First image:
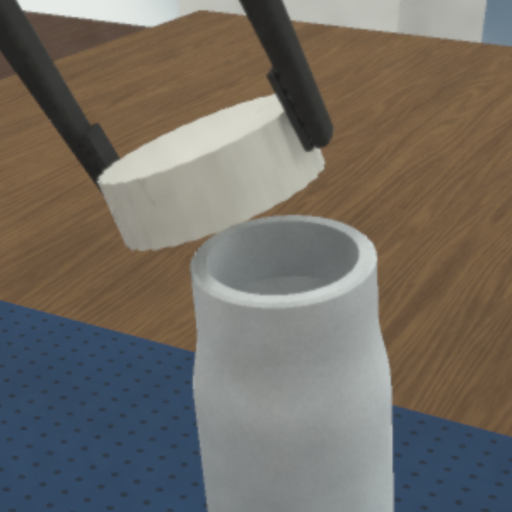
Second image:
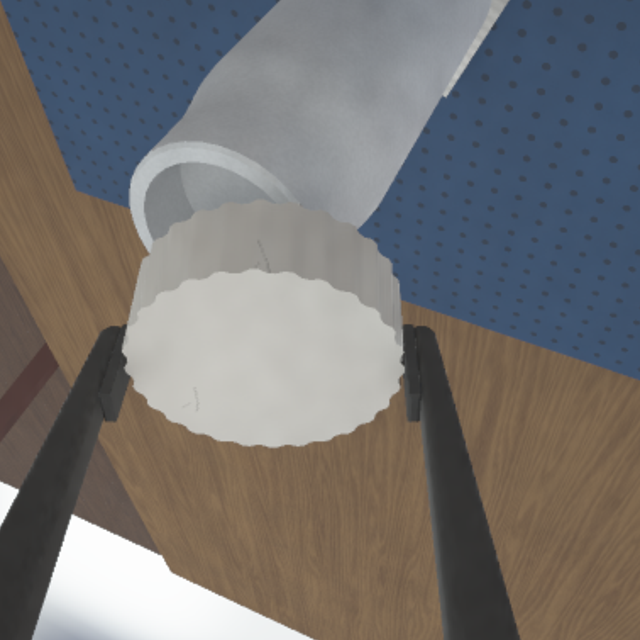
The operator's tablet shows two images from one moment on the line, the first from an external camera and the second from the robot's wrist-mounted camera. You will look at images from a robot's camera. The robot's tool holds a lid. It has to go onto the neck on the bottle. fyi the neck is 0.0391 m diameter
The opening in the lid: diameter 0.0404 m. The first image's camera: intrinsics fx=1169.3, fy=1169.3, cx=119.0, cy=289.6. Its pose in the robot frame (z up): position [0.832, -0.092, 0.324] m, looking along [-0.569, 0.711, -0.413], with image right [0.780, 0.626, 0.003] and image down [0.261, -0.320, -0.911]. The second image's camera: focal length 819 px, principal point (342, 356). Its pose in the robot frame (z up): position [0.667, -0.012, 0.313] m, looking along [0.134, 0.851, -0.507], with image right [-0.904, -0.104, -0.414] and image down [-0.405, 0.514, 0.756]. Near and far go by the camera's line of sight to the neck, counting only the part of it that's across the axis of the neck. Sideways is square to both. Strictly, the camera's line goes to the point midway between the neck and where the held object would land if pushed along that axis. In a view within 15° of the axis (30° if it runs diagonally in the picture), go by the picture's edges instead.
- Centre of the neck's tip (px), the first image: (282, 256)
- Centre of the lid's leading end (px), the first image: (223, 202)
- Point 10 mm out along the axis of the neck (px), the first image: (279, 213)
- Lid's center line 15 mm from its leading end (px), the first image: (196, 138)
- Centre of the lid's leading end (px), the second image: (270, 302)
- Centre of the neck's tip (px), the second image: (221, 238)
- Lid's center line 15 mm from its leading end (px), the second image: (265, 369)
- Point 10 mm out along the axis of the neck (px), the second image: (196, 272)
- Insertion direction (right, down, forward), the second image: [0.35, -0.68, 0.64]
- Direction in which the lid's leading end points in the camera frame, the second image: [0.00, -0.77, 0.64]
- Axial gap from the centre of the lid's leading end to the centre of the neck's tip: 9.6 mm
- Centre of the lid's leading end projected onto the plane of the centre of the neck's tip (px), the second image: (291, 268)
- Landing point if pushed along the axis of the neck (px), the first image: (227, 241)
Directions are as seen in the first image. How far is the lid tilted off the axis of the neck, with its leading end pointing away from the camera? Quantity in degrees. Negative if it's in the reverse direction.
-12
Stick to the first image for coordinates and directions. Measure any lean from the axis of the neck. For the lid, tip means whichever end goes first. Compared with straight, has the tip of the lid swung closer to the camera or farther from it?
closer
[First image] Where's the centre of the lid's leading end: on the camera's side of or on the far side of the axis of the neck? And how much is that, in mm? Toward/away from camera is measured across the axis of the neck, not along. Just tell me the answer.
Far side, 8.6 mm
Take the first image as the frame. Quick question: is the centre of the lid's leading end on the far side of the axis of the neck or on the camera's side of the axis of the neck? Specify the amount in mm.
Far side, 8.6 mm
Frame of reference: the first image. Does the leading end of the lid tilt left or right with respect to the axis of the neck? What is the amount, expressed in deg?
Right, 17°
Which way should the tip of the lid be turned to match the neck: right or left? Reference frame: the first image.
Left
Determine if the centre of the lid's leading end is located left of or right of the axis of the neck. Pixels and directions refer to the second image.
Right
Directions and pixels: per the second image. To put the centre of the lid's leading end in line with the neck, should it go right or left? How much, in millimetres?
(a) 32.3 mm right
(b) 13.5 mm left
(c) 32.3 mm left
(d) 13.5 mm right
b
